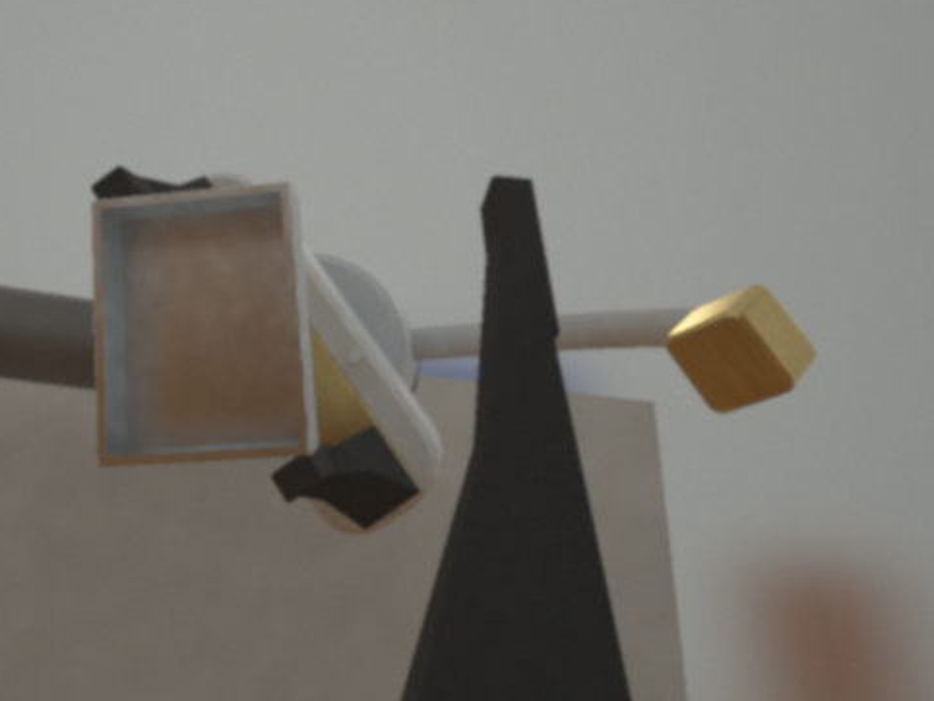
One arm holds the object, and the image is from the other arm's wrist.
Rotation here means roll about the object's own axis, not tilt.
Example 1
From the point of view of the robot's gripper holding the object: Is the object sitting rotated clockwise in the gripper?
No

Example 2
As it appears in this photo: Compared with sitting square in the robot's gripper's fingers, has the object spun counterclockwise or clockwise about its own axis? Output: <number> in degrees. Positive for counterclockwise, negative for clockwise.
-30.4

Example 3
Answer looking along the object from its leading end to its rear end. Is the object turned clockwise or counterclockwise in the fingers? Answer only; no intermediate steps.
Clockwise

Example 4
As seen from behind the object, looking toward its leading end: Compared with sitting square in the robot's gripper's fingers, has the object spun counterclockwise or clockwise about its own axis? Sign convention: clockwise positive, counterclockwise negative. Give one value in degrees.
-30.4
